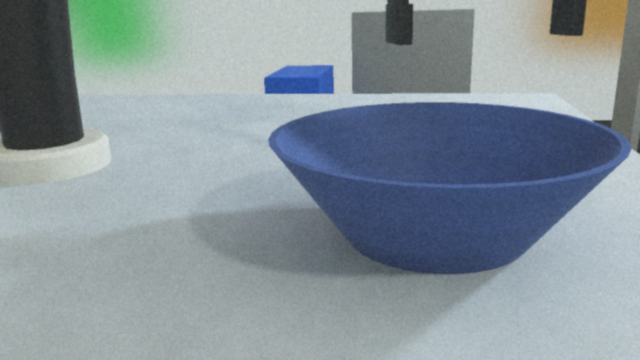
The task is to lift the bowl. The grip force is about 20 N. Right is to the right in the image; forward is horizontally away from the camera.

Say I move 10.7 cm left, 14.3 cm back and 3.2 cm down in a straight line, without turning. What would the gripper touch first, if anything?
Nothing
